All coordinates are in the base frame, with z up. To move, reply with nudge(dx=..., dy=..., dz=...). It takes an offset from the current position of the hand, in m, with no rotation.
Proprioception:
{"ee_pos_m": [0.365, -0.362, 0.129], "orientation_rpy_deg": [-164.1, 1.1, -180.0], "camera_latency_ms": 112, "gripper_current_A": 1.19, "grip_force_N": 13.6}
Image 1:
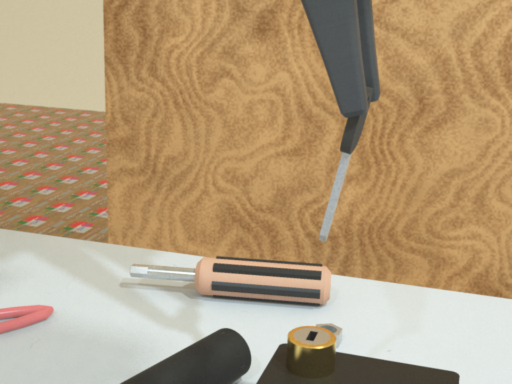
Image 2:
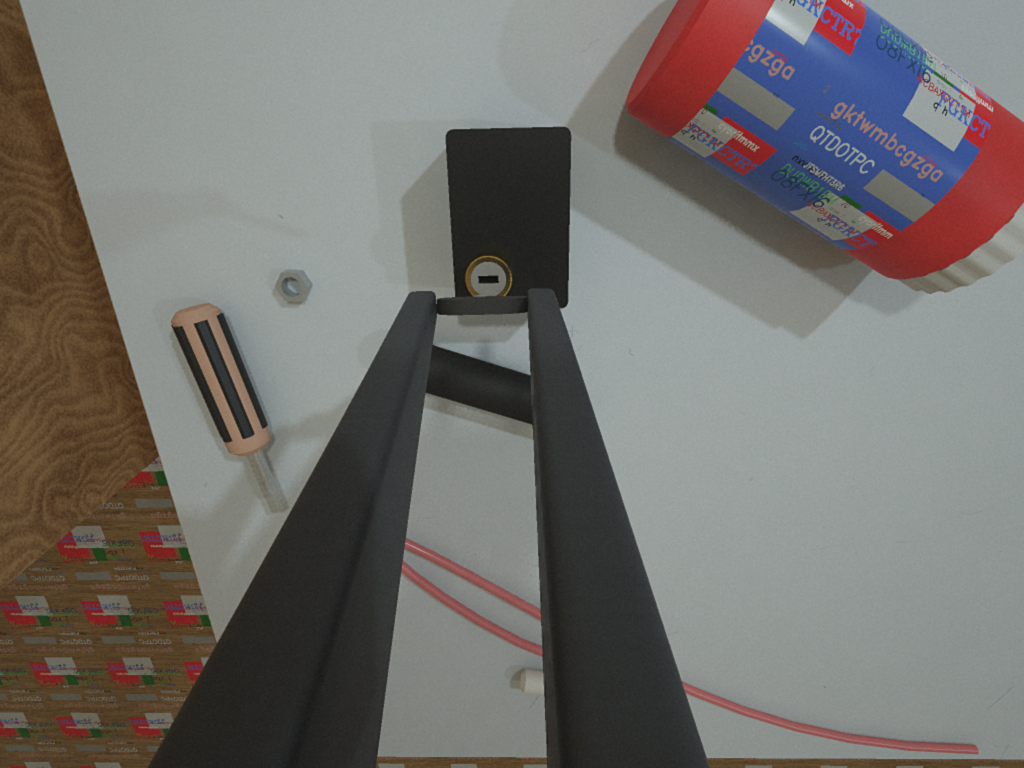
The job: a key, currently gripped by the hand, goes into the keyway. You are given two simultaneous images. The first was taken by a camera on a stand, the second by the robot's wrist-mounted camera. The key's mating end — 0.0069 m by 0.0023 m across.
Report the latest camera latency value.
112 ms

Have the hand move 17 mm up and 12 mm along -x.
nudge(dx=-0.012, dy=0.000, dz=0.017)

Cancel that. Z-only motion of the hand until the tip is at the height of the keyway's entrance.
nudge(dx=0.000, dy=0.000, dz=-0.036)
